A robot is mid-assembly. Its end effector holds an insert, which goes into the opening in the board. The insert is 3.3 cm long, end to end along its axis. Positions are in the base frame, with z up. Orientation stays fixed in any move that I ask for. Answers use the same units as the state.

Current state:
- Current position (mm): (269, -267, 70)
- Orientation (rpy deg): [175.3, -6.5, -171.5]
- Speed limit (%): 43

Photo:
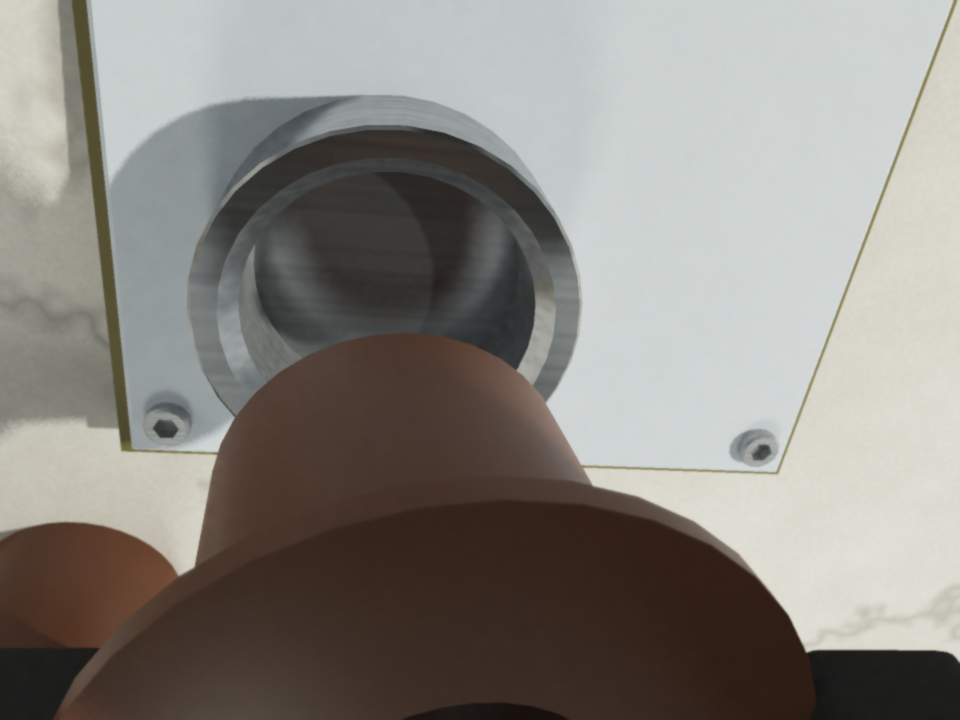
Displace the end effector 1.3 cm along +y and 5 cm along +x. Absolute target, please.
(319, -254, 70)
